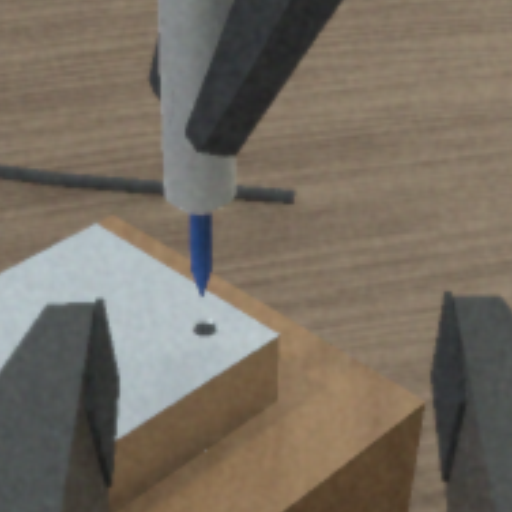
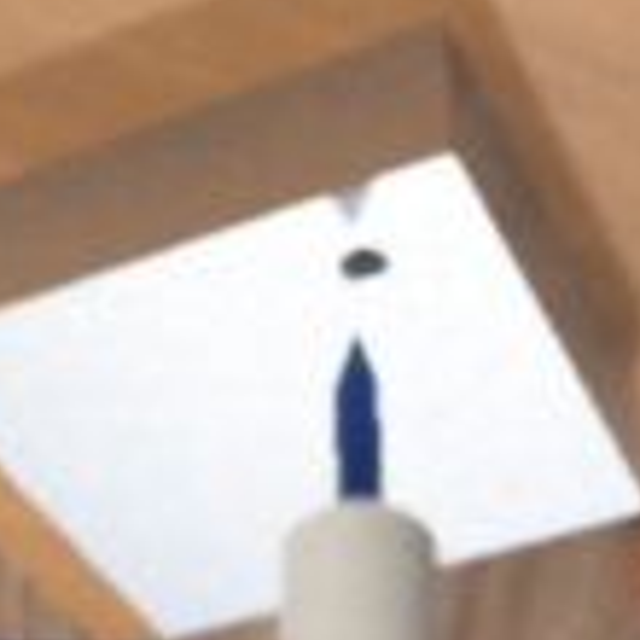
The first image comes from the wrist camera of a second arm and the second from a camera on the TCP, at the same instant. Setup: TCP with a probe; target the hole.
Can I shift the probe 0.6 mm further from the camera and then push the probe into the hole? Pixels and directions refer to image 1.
No. That move goes the wrong way. Shift the probe 0.6 mm nearer to the camera. Then push it straight in.
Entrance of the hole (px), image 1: (204, 327)
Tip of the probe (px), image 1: (202, 296)
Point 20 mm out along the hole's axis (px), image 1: (203, 230)
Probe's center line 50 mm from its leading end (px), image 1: (197, 19)
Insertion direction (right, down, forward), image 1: [-0.02, 0.72, 0.69]
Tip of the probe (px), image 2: (356, 330)
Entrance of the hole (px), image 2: (364, 266)
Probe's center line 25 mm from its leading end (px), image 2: (360, 602)
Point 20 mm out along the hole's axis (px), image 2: (368, 471)
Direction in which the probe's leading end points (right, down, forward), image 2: [-0.01, -0.85, 0.53]
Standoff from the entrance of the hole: 6.3 mm
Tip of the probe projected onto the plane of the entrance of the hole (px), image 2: (355, 268)
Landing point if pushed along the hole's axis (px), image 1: (202, 325)

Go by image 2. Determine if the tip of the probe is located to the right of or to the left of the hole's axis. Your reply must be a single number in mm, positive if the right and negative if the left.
-0.7
